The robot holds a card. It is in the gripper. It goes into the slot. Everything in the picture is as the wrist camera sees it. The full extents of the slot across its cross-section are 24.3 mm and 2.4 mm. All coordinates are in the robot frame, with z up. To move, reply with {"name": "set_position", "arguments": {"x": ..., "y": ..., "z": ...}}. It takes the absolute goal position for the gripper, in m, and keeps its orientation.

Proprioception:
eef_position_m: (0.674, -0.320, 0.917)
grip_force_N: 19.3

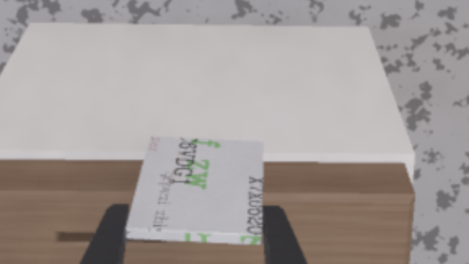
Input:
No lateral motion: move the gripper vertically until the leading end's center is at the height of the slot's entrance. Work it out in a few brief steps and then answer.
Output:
Now at (0.674, -0.320, 0.917)
Move by (0.000, 0.000, -0.002)
x: 0.674 + 0.000 = 0.674
y: -0.320 + 0.000 = -0.320
z: 0.917 - 0.002 = 0.915
=> {"name": "set_position", "arguments": {"x": 0.674, "y": -0.320, "z": 0.915}}
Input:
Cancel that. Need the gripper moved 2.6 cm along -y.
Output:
{"name": "set_position", "arguments": {"x": 0.674, "y": -0.346, "z": 0.917}}
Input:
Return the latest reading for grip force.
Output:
19.3 N
